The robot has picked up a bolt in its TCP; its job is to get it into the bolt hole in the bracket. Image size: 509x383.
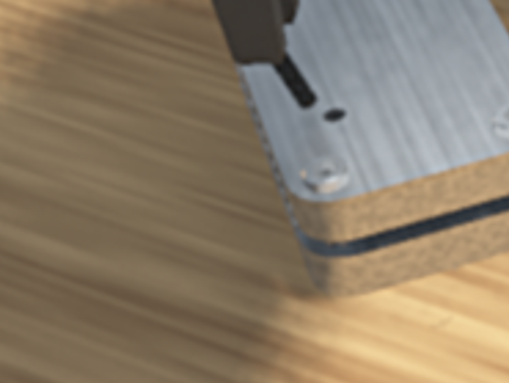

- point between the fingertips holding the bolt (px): [269, 39]
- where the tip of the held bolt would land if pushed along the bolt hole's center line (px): [314, 123]
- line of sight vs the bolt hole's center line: 55.6°
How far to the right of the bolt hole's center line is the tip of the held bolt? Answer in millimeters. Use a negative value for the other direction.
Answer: -3.1
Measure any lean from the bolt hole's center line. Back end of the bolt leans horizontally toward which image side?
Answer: Left
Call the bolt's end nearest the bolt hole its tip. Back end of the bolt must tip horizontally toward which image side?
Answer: Right
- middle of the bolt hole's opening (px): [334, 115]
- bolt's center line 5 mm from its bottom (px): [292, 77]
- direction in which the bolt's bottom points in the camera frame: [0.32, 0.66, 0.67]
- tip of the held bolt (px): [309, 102]
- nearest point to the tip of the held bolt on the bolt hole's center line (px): [329, 94]
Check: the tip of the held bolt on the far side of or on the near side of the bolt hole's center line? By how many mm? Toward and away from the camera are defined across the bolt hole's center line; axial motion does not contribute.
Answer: near side, 0.9 mm
